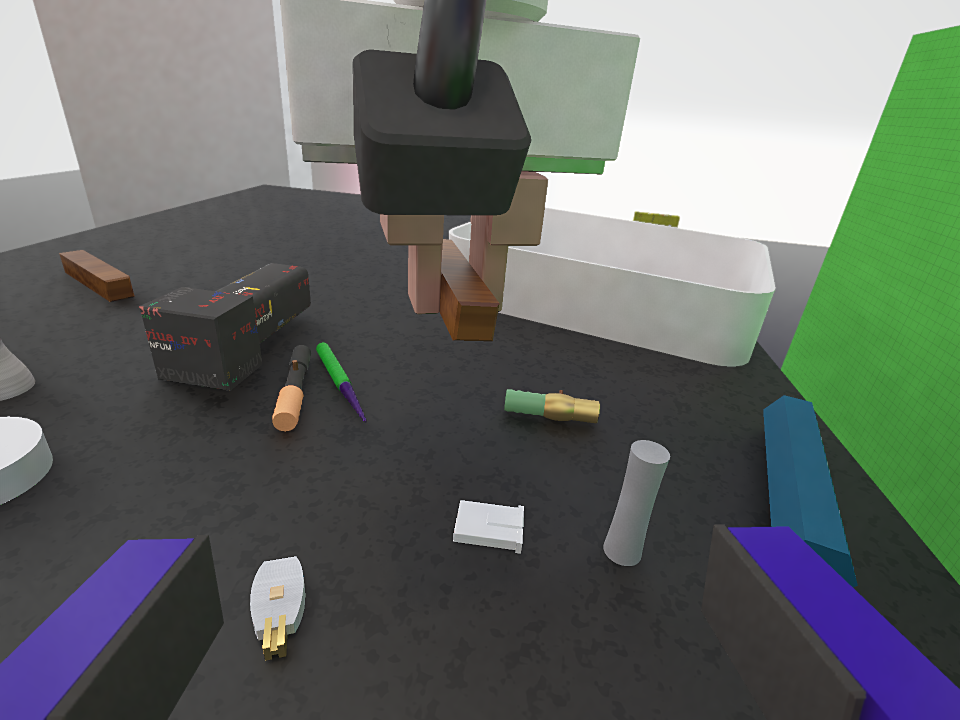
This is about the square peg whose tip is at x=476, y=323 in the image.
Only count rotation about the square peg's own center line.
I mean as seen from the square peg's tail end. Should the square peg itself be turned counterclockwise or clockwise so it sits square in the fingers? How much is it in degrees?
4.5 degrees clockwise

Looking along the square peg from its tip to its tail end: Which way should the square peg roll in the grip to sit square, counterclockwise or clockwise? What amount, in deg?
4.5 degrees counterclockwise

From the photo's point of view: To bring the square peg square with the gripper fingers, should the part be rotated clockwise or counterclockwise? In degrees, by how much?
4.5 degrees counterclockwise
